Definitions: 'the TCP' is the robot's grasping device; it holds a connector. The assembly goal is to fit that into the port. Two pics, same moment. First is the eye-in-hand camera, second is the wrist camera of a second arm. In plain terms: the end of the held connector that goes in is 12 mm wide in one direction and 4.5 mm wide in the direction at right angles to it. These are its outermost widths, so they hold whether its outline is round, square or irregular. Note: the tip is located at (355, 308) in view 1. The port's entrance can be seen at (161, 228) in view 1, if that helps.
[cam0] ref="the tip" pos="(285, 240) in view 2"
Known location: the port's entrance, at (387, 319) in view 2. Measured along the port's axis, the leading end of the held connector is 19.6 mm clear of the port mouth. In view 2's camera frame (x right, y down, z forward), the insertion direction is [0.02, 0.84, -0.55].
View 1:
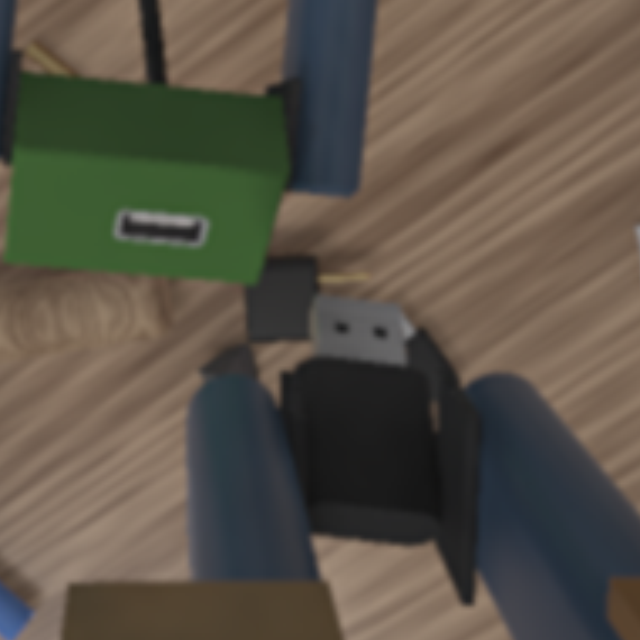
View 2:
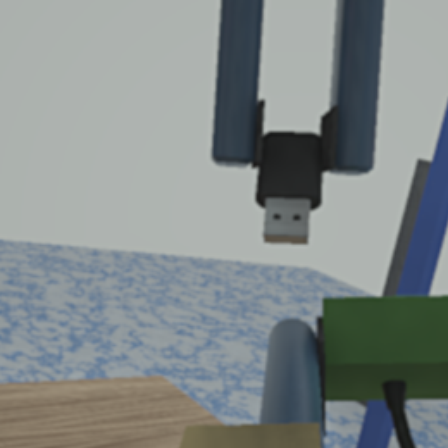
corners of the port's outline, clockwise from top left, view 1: (122, 213), (204, 220), (199, 242), (118, 235)
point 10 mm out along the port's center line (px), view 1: (161, 278)
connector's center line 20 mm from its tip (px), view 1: (362, 427)
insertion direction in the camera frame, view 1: [0.00, -0.70, 0.71]
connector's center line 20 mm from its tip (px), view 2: (289, 179)
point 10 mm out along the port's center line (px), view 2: (384, 285)
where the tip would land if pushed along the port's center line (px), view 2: (286, 307)
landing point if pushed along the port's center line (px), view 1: (340, 207)
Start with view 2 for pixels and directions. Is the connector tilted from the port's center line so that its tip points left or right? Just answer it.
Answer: left
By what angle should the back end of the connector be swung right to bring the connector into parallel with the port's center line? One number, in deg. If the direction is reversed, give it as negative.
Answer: -3.4
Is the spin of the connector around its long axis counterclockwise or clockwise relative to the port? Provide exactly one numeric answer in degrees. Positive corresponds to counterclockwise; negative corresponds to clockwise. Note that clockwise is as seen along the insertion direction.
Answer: +0.7
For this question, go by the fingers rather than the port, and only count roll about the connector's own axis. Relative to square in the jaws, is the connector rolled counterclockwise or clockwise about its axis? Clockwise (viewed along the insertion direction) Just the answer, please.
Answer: clockwise
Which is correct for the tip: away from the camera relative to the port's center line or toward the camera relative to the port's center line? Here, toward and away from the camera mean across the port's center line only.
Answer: toward
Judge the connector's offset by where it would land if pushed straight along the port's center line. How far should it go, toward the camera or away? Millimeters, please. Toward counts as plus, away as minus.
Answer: -9.6 mm
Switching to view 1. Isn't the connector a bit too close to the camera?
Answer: Yes
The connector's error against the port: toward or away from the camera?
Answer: Toward
